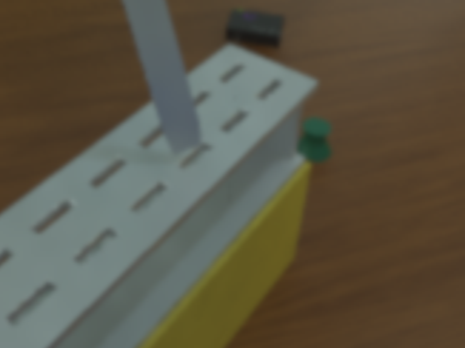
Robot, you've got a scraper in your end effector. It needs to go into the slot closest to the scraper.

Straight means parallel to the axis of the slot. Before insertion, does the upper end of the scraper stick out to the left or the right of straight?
left
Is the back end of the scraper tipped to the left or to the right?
left
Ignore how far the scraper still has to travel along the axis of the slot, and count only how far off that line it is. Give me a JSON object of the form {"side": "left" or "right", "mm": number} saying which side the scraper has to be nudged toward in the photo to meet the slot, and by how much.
{"side": "right", "mm": 2}
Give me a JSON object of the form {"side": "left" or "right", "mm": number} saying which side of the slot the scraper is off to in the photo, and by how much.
{"side": "left", "mm": 2}
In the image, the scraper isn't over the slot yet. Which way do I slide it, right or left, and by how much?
Right, 2 mm
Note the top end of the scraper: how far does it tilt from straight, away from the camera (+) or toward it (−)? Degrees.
11°
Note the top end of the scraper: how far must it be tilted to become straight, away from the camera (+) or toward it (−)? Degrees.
-11°
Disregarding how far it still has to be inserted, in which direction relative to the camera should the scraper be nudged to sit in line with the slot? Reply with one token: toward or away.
away
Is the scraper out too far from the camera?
No
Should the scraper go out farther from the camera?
Yes
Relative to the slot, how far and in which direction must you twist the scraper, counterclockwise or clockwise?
Twist it 30° counterclockwise.
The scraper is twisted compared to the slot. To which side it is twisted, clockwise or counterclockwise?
Clockwise
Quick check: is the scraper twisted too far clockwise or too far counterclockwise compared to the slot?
clockwise
